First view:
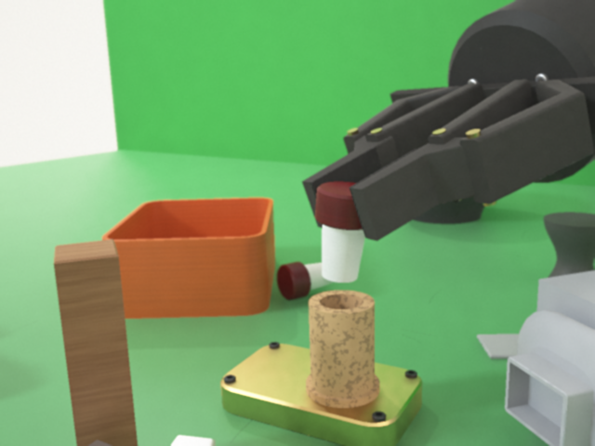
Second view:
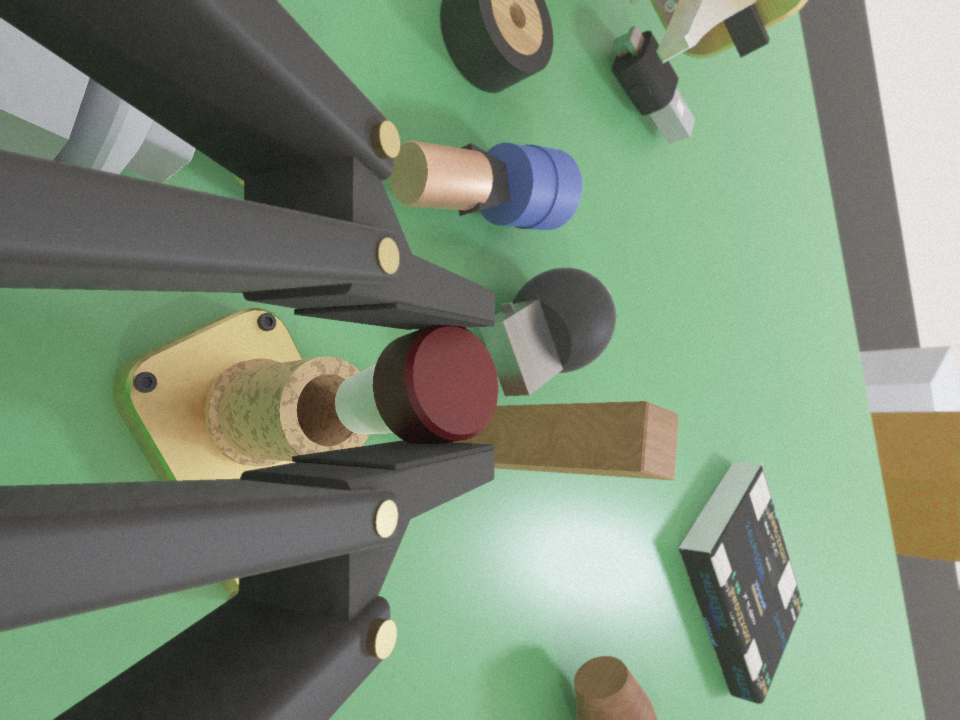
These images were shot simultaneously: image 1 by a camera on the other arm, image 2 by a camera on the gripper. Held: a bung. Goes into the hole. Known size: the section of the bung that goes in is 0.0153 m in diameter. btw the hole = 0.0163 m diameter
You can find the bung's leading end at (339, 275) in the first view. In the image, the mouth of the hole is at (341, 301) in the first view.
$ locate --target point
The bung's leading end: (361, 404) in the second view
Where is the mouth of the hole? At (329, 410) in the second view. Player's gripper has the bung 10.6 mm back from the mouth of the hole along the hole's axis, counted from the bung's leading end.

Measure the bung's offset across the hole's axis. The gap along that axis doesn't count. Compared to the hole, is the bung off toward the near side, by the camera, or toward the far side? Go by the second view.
Toward the far side, 1.5 mm.

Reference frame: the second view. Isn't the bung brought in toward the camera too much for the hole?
No

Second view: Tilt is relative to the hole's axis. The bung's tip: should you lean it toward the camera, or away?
toward

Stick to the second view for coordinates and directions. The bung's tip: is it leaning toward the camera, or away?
away

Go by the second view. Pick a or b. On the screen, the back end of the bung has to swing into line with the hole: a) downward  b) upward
a

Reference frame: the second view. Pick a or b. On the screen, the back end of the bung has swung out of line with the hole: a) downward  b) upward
b
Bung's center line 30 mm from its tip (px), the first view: (347, 195)
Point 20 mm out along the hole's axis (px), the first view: (340, 249)
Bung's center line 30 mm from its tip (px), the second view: (448, 382)
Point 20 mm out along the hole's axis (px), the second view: (382, 408)
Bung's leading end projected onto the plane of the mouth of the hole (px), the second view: (335, 405)
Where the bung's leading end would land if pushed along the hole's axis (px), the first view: (339, 303)

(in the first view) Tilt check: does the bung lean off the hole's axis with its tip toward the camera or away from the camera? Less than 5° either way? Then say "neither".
neither

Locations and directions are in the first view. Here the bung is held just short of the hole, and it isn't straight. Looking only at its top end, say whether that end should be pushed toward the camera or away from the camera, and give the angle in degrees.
Away from the camera, 3°
